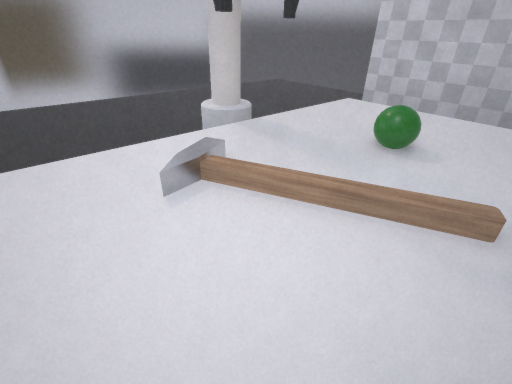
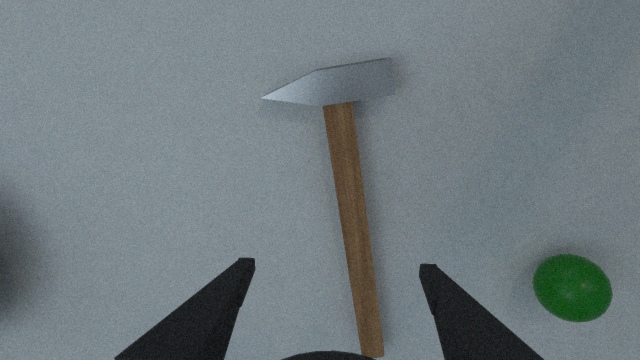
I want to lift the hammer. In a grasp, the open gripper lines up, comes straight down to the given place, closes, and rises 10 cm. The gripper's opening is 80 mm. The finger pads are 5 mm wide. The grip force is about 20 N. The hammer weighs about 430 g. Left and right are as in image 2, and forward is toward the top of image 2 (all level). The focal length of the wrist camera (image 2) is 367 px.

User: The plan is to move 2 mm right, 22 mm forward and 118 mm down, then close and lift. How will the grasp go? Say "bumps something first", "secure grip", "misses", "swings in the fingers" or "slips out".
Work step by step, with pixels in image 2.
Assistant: Open fingertips: [289, 153] and [393, 155]
Their height above the table: 23 mm
Way in: clear.
Between the pads: nothing. They close 5 mm short of it.
Answer: misses
